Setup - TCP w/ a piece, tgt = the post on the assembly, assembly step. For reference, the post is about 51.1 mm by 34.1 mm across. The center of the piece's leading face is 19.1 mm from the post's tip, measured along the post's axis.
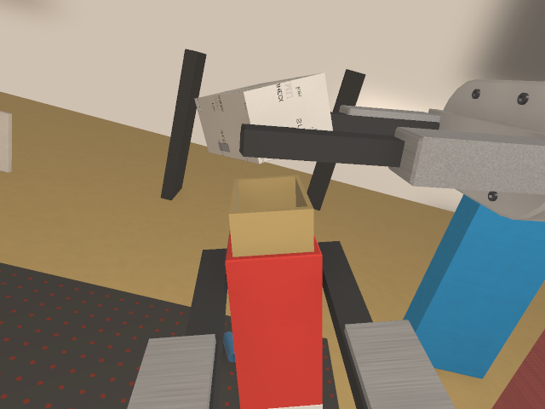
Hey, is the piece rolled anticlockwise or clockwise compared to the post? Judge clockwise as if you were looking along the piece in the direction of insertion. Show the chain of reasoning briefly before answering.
Across its leading end, its midline runs from (230, 157) to (298, 136)
Matched to the post, that would run from (227, 154) to (305, 138)
So it's rolled about 28° anticlockwise
So: anticlockwise
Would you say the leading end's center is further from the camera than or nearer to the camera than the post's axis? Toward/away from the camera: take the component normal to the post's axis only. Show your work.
Leading end at (266, 146), post at (268, 191)
Gap along the axis ≈ 19.1 mm
Pushed straight on, it lands at (268, 184)
Its miss has a component of 6.8 px further from the camera
Scale that way ≈ 0.63 px/mm
Offset = 6.8 / 0.63 = 10.8 mm
So: further
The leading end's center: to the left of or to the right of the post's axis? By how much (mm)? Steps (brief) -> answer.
Leading end at (266, 146), post at (268, 191)
Gap along the axis ≈ 19.1 mm
Pushed straight on, it lands at (268, 184)
Its miss has a component of 0.2 px to the left
Scale that way ≈ 2.08 px/mm
Offset = 0.2 / 2.08 = 0.1 mm
So: 0.1 mm left
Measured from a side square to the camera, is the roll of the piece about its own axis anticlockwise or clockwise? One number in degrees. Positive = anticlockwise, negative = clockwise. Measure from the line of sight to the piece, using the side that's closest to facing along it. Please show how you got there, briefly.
Across its leading end, its midline runs from (230, 157) to (298, 136)
Square to the camera, that would run from (227, 154) to (305, 138)
So it's rolled about 28° anticlockwise
So: 28
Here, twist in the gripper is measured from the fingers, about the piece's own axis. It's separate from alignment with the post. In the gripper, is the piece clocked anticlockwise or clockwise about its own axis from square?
anticlockwise
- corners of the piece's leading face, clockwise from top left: (208, 152), (270, 134), (334, 138), (259, 164)
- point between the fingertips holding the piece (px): (243, 124)
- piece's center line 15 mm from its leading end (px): (259, 114)
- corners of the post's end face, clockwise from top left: (234, 178), (298, 174), (313, 208), (228, 214)
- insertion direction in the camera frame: [0.05, 0.94, 0.35]
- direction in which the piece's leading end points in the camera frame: [0.20, 0.92, 0.34]
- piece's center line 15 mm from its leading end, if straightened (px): (264, 114)
